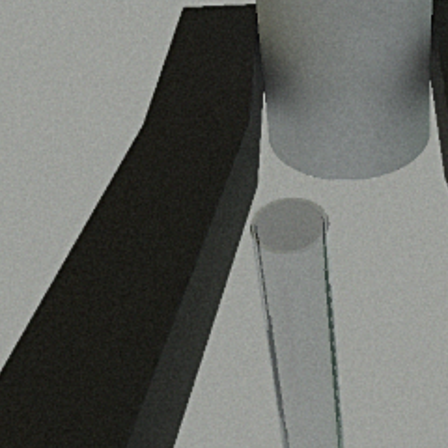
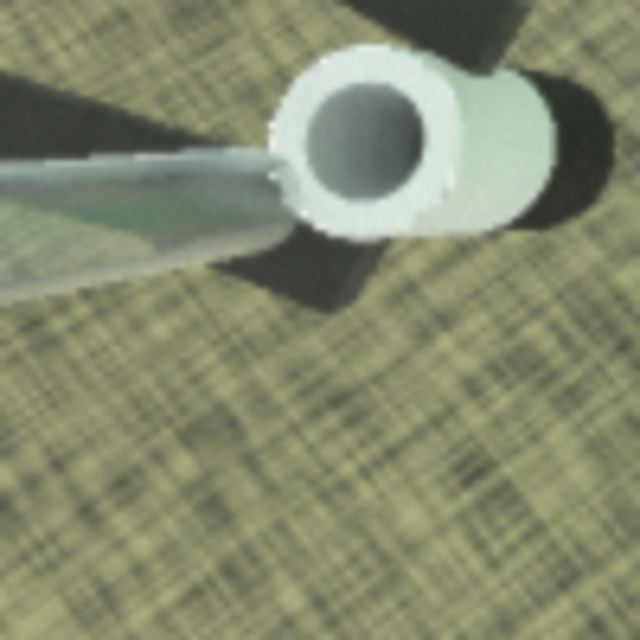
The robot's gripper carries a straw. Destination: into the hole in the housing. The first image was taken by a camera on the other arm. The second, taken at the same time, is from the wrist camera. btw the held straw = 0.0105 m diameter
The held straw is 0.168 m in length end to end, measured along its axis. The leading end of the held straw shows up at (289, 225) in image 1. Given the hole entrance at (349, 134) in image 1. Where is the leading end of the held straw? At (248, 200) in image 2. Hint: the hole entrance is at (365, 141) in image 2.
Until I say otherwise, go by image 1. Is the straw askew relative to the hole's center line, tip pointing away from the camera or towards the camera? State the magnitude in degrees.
6° towards

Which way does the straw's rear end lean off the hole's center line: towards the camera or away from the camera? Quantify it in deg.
6° away

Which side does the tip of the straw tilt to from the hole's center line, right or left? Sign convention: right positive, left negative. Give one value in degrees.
-1

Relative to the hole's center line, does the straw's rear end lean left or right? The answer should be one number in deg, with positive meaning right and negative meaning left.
1

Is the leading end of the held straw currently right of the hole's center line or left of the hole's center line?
left

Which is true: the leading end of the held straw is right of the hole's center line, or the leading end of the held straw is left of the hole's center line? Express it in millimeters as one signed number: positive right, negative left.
-8.5

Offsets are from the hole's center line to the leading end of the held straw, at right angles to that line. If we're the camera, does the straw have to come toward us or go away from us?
away from us

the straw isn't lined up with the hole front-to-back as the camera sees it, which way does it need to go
back, away from the camera

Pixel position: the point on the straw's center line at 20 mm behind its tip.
(299, 321)

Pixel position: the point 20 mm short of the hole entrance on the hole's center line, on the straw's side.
(353, 252)

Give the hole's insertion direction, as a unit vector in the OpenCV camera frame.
[-0.05, -0.83, -0.55]

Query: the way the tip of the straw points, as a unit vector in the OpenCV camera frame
[-0.06, -0.77, -0.64]

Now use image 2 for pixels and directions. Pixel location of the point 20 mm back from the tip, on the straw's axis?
(169, 210)

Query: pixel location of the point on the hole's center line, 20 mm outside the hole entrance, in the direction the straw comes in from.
(282, 136)

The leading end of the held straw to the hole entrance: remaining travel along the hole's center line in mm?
12.5 mm

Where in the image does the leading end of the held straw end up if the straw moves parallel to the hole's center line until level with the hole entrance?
(302, 199)

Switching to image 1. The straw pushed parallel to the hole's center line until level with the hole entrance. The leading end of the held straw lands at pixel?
(283, 148)

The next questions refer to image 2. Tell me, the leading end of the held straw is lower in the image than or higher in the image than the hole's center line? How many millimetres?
6.3 mm lower

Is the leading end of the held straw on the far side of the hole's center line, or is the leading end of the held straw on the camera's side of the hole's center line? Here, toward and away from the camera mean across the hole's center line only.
far side

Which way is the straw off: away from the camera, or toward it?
away

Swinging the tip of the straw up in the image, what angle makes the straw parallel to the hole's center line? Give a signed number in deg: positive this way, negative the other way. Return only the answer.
-2

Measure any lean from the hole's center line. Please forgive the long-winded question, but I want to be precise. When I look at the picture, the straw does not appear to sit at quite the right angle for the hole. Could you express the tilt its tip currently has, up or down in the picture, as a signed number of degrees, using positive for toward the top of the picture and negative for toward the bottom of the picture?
+2°
